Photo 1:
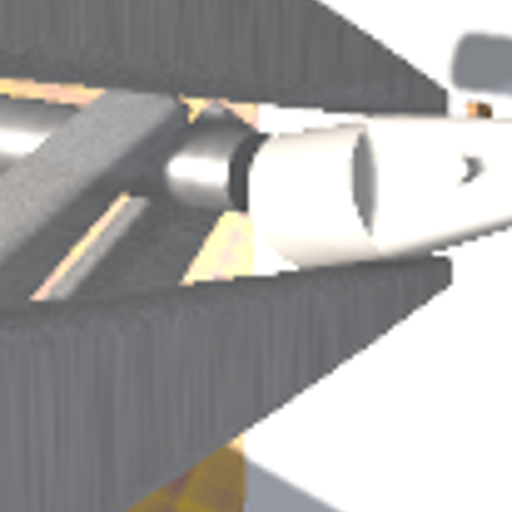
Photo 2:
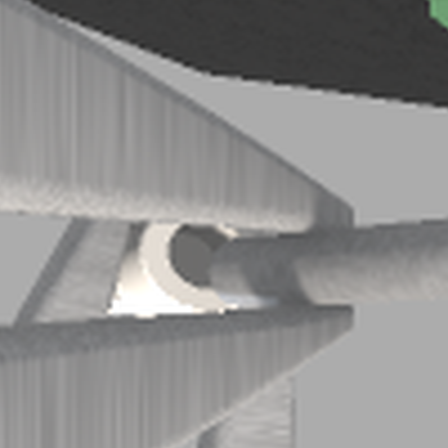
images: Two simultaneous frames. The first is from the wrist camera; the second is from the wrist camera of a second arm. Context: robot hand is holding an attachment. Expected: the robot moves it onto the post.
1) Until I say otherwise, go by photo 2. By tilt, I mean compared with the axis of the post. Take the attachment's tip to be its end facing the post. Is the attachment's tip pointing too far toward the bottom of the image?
No

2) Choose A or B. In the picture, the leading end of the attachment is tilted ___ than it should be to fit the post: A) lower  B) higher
B

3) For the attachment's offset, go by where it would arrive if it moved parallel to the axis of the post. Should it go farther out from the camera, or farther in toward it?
Farther out from the camera, 1.8 mm.

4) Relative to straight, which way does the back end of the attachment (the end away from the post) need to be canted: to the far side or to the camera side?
Camera side

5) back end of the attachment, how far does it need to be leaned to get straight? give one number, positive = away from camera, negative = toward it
-14°

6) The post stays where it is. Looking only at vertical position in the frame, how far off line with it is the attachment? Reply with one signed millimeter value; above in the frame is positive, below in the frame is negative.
+2.9 mm

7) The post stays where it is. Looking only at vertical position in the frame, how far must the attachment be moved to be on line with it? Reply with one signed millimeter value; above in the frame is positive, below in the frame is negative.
-2.9 mm

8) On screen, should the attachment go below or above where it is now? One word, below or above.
below
